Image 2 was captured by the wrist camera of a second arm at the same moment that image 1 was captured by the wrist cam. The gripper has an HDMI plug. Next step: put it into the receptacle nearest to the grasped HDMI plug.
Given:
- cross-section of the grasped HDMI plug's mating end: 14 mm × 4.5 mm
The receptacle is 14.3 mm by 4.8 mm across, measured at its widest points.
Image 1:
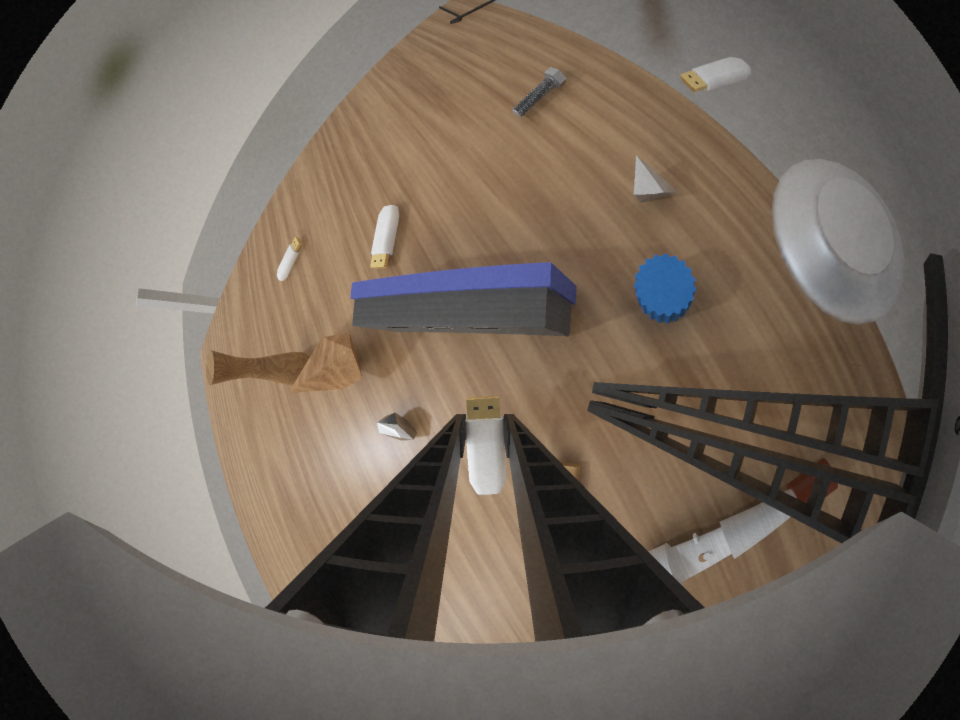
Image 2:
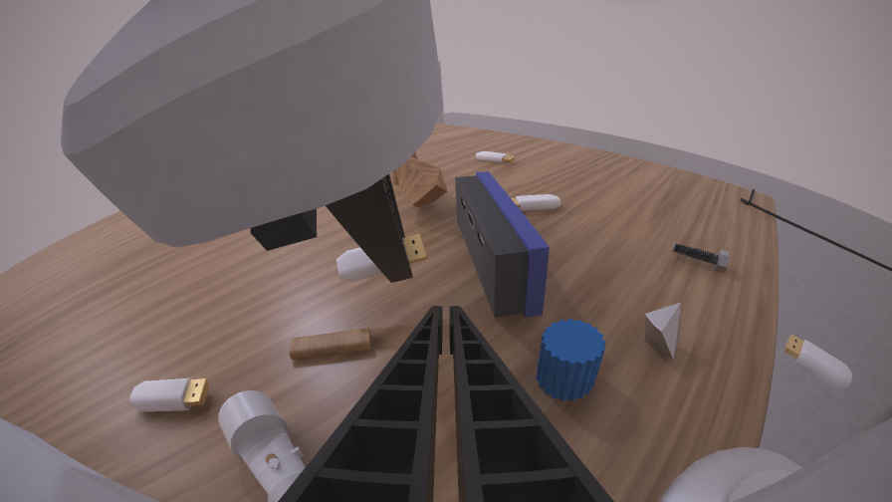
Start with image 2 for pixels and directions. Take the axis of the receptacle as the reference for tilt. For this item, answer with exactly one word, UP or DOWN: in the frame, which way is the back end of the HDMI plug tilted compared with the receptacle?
DOWN
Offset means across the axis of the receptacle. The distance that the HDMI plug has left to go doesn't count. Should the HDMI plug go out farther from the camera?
Yes
